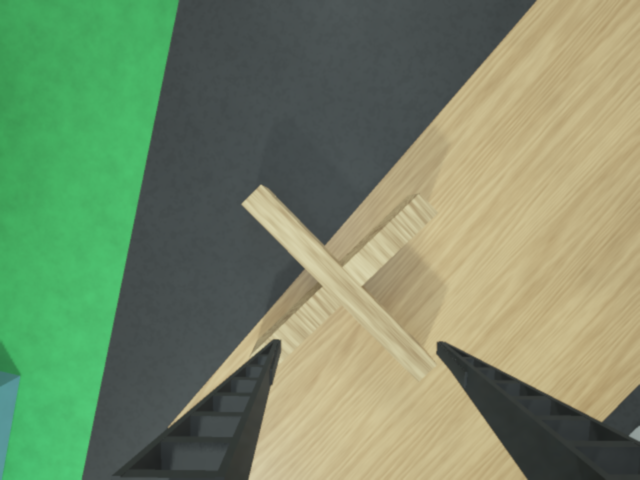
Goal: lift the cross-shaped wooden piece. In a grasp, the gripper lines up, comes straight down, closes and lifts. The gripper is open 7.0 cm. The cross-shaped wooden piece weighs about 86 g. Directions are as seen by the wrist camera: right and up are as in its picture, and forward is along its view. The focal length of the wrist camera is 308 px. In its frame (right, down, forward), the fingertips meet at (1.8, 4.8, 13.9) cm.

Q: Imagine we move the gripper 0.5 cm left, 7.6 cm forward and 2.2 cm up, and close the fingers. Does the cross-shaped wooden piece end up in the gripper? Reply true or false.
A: true
